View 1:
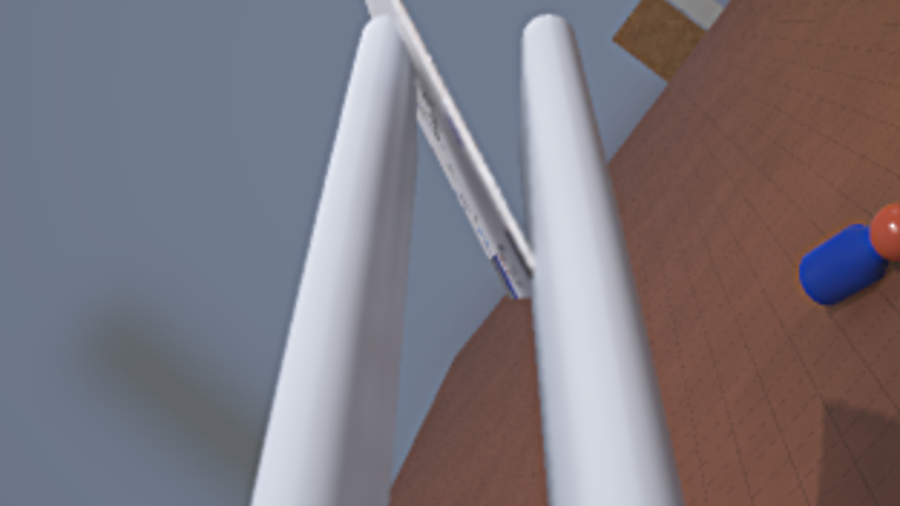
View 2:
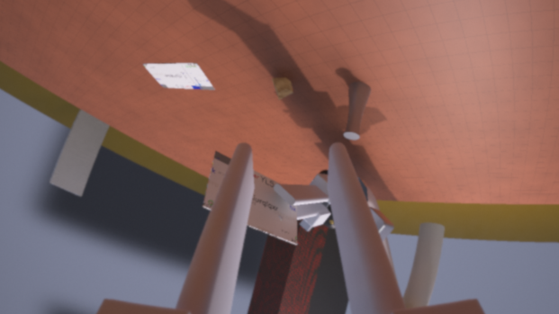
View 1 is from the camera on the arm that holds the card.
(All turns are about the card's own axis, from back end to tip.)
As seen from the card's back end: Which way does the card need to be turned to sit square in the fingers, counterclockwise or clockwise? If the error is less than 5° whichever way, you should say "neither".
Clockwise
